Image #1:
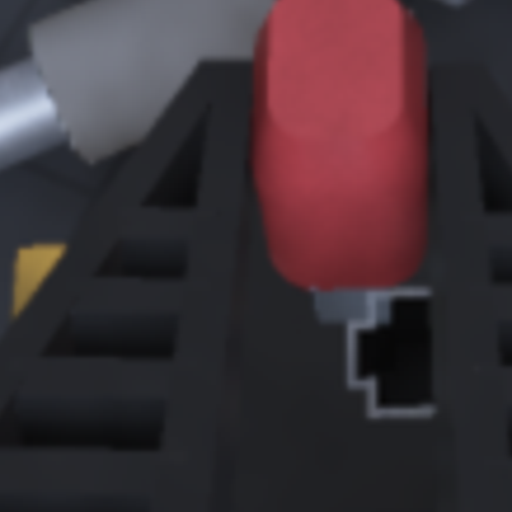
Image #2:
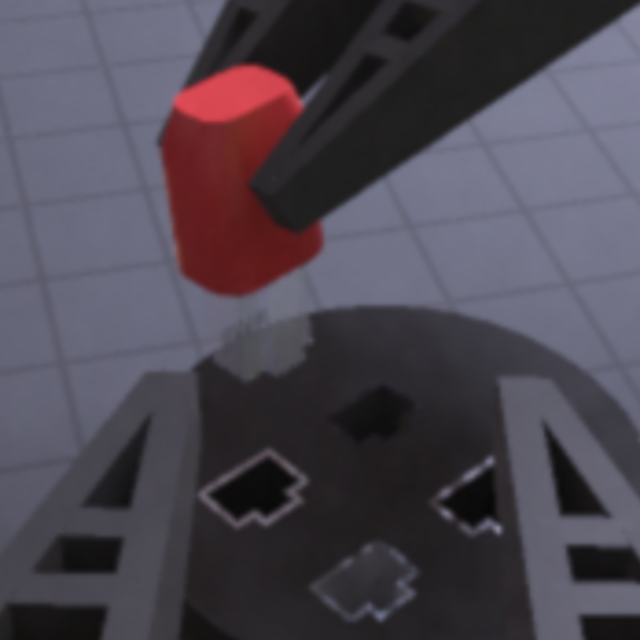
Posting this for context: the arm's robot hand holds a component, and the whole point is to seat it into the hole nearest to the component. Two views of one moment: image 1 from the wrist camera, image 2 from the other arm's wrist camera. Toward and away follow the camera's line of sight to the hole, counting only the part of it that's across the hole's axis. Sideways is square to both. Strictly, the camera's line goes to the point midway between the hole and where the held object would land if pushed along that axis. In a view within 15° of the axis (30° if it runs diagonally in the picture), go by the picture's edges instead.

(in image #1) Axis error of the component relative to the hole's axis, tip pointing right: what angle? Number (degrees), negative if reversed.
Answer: -7
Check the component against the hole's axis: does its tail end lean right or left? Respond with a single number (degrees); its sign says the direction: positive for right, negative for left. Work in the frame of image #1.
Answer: 7
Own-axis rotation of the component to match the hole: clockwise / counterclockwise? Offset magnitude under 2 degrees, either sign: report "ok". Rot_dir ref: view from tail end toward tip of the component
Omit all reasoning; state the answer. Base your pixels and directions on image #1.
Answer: ok
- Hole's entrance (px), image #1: (409, 351)
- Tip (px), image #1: (354, 263)
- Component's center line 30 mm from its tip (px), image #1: (340, 112)
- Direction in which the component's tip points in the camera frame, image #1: [0.05, 0.49, 0.87]
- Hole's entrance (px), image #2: (253, 487)
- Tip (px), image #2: (263, 352)
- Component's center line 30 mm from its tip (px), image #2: (239, 155)
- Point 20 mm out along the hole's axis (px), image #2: (253, 385)
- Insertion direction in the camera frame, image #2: [-0.04, 0.74, 0.67]
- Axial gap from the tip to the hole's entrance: 0.0267 m
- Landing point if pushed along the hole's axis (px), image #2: (262, 492)
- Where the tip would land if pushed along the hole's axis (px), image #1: (394, 355)
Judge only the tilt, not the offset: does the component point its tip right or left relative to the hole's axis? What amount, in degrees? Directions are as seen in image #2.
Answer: Right, 6 degrees
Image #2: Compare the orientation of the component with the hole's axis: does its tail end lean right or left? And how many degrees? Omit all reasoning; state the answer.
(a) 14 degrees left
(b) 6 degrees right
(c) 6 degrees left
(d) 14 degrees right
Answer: c
